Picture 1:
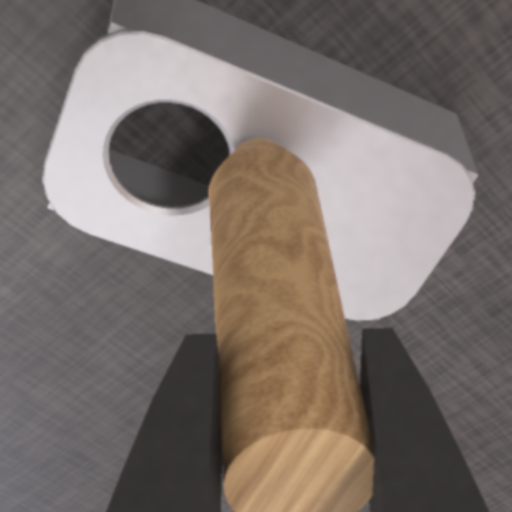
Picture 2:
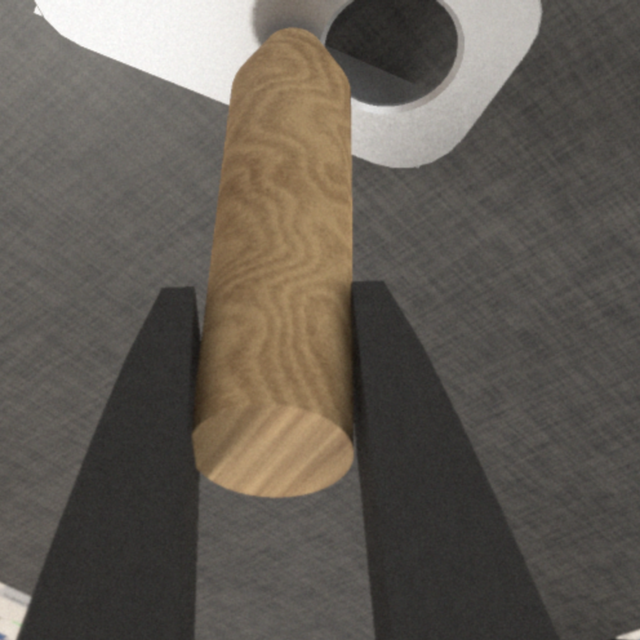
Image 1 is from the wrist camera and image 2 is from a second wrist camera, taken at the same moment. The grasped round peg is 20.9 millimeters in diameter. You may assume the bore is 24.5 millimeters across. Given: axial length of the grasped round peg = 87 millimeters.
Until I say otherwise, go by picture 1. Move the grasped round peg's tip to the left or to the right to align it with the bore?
Left
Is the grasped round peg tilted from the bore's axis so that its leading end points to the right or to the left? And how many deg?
Left, 2°
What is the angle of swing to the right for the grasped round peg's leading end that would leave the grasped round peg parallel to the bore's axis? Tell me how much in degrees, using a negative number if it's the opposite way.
2
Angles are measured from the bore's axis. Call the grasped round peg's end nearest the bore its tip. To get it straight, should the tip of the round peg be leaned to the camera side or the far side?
Lean it 2° to the camera side.
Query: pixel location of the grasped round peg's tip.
[258, 163]
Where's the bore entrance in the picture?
[169, 160]
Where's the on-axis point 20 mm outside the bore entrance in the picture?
[165, 217]
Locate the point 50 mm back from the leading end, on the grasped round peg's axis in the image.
[279, 316]
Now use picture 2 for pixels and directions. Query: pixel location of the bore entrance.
[391, 52]
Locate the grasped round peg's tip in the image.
[293, 55]
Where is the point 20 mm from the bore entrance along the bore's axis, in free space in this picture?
[399, 117]
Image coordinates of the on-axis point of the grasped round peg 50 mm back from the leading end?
[282, 250]
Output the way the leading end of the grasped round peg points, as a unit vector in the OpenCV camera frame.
[0.04, -0.77, 0.64]
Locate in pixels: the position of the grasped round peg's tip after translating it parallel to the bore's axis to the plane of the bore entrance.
[293, 50]
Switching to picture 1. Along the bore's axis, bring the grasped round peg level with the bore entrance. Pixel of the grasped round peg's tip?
[258, 159]
